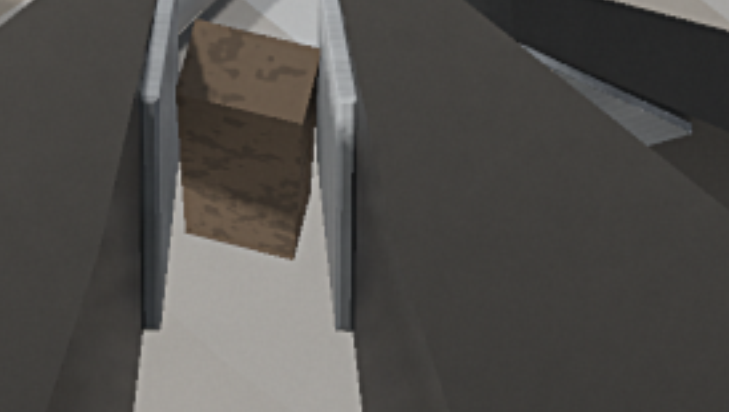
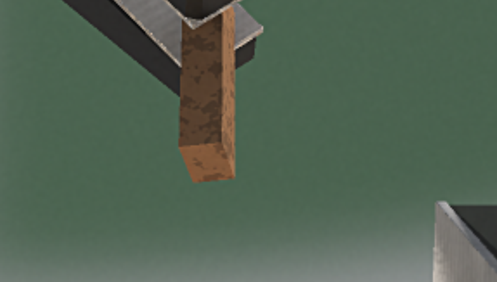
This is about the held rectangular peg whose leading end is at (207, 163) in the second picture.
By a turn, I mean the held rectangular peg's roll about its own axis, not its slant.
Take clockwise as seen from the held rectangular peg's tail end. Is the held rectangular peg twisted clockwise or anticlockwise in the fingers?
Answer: Clockwise
